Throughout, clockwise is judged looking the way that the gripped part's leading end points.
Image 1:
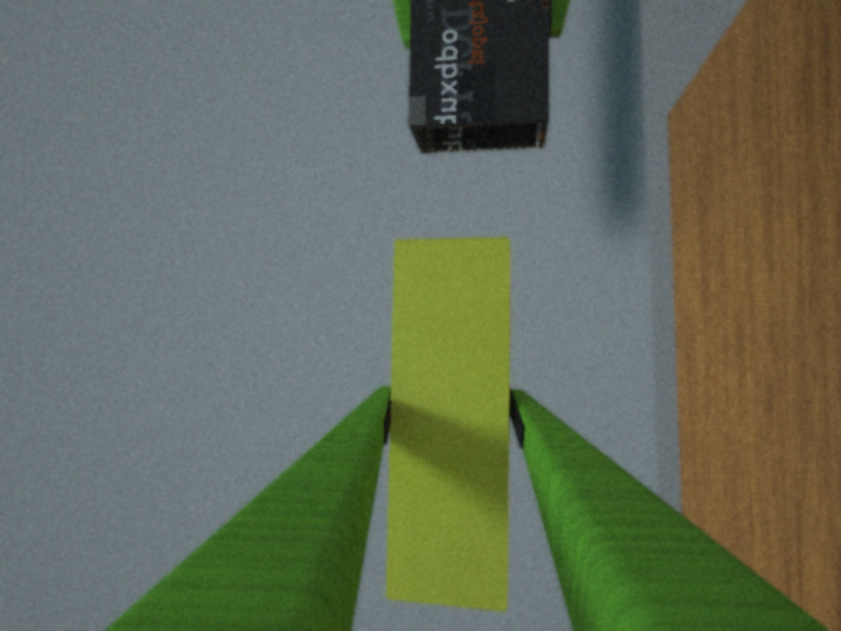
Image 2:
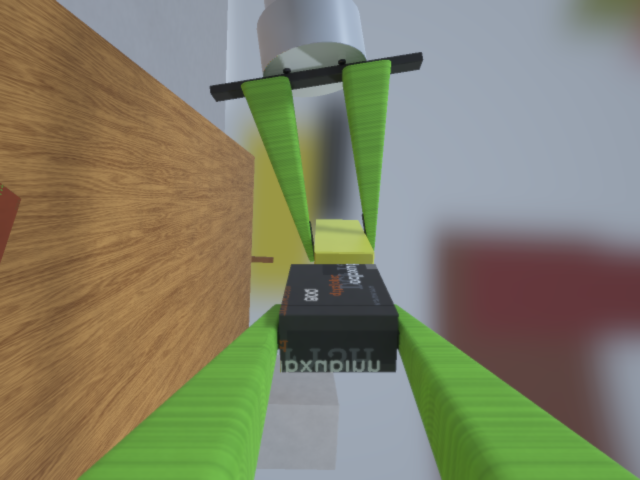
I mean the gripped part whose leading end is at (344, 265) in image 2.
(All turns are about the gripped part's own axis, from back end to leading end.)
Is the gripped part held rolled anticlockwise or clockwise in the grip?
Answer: Anticlockwise
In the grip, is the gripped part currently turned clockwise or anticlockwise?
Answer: Anticlockwise
